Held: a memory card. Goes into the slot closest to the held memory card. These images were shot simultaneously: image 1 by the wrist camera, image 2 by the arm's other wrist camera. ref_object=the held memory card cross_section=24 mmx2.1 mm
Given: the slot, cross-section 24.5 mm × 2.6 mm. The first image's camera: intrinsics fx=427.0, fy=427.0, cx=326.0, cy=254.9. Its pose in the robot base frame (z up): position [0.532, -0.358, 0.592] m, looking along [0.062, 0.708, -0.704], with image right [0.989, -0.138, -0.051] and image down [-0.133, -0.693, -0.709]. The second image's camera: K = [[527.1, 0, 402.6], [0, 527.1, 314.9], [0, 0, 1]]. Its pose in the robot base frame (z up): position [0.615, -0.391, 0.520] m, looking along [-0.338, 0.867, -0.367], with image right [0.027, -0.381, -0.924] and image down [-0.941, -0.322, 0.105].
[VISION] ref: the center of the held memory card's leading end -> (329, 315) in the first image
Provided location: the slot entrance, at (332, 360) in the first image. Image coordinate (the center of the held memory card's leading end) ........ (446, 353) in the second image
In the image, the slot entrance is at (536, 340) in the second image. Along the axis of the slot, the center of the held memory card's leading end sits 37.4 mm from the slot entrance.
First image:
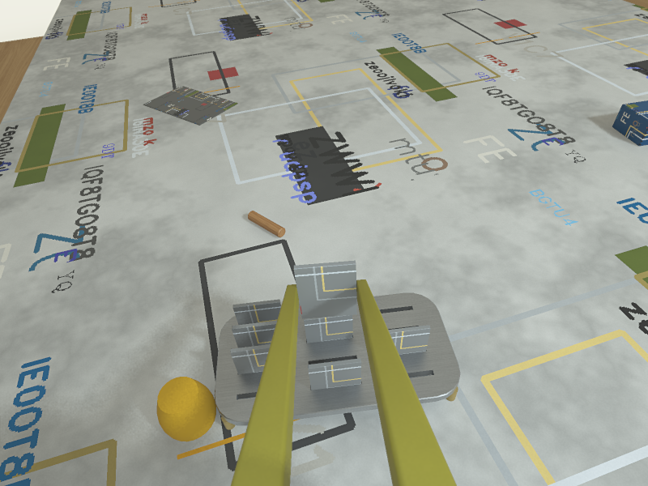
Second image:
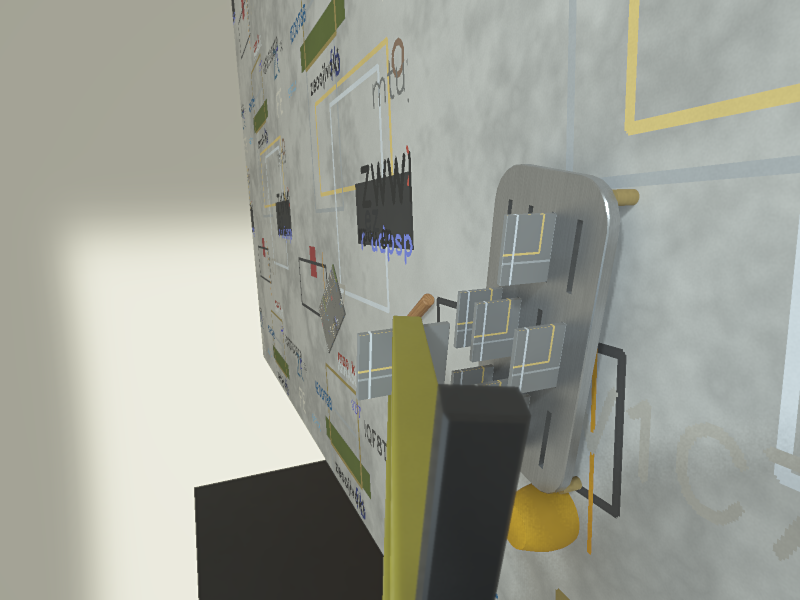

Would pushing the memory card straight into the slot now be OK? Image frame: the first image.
No. Twist the memory card 3° counterclockwise, as seen from its rear end. Then push it straight in.
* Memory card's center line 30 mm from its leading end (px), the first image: (325, 268)
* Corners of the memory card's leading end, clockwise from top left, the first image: (302, 315), (356, 311), (357, 314), (302, 319)
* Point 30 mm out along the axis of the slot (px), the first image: (330, 324)
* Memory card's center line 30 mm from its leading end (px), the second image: (363, 366)
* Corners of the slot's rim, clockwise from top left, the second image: (538, 308), (542, 310), (533, 371), (529, 368)
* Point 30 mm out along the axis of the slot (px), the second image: (464, 350)
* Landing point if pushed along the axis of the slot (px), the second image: (536, 340)
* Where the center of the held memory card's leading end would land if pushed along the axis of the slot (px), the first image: (332, 360)
